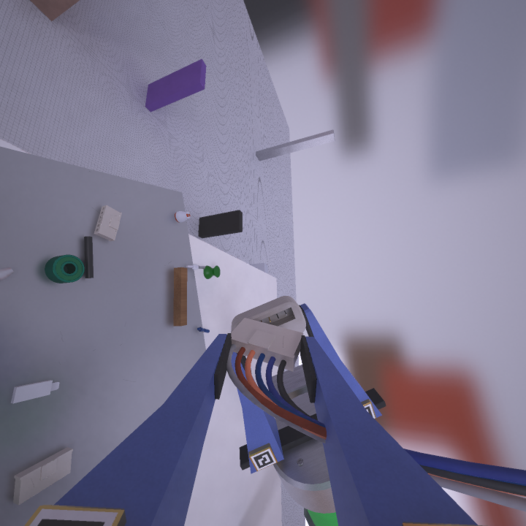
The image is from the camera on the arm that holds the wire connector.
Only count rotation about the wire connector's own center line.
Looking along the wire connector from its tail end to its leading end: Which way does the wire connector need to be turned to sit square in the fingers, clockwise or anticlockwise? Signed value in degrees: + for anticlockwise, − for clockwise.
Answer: -2.2

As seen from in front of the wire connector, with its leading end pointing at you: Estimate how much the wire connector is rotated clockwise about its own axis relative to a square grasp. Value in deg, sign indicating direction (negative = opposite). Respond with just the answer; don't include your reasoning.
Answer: 2.2
